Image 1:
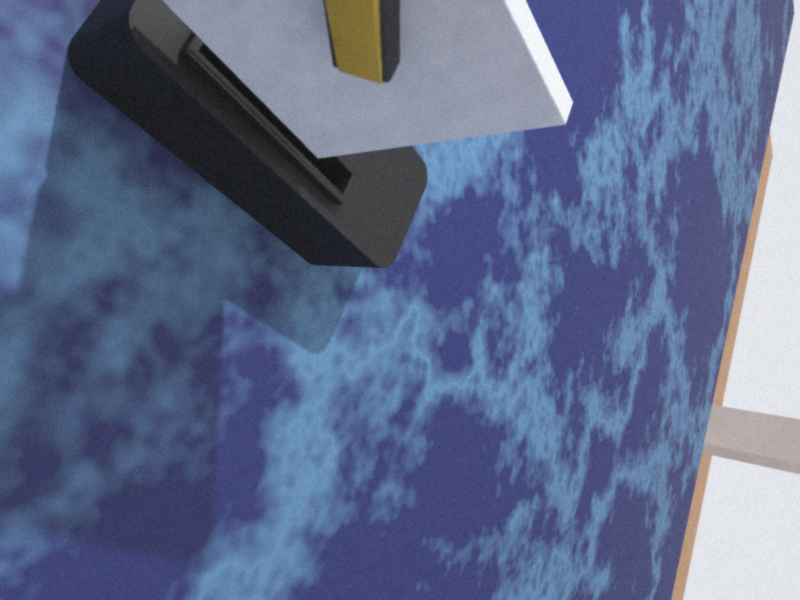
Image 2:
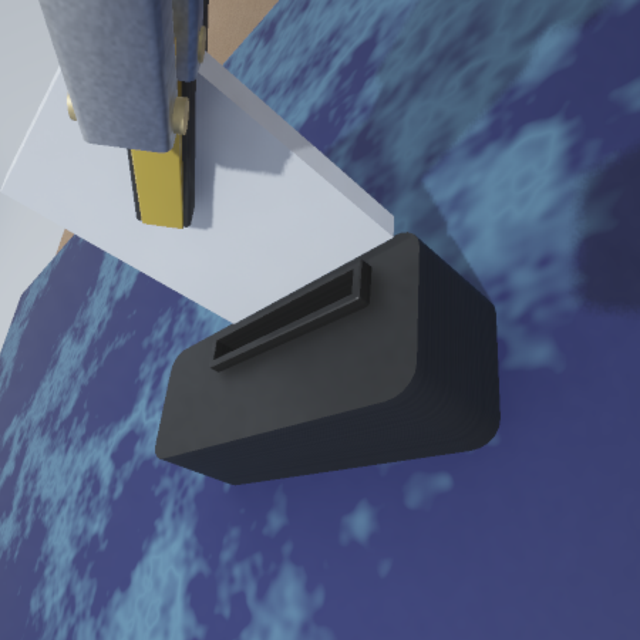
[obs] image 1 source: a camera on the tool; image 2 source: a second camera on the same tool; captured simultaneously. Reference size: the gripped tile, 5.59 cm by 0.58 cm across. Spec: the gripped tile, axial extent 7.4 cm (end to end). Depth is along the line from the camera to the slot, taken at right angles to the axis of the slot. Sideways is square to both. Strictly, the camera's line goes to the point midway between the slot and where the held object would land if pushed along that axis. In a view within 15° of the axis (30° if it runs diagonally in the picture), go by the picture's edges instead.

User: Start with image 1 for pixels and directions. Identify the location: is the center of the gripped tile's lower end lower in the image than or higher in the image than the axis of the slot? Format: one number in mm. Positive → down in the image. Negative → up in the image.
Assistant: -12.7
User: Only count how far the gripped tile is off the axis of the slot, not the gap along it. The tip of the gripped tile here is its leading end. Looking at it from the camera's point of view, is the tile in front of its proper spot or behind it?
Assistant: front
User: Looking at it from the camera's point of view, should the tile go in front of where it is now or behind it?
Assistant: behind
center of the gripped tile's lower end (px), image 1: [251, 76]
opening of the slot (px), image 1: [286, 120]
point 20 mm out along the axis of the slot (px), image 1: [335, 110]
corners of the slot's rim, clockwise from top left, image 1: [213, 27], [353, 174], [343, 194], [198, 50]
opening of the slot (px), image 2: [273, 320]
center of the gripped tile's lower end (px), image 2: [302, 279]
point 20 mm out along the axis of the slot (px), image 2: [222, 290]
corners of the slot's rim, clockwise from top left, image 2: [216, 340], [353, 268], [351, 293], [213, 360]
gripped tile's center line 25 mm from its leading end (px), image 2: [231, 230]
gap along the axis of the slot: 6.6 mm
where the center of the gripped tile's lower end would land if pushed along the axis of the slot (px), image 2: [318, 290]
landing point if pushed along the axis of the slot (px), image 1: [235, 81]
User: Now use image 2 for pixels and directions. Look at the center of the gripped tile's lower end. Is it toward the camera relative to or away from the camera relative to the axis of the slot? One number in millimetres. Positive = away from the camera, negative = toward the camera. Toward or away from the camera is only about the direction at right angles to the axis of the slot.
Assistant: -11.1
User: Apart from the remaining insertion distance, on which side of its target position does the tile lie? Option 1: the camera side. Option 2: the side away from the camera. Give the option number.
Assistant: 1
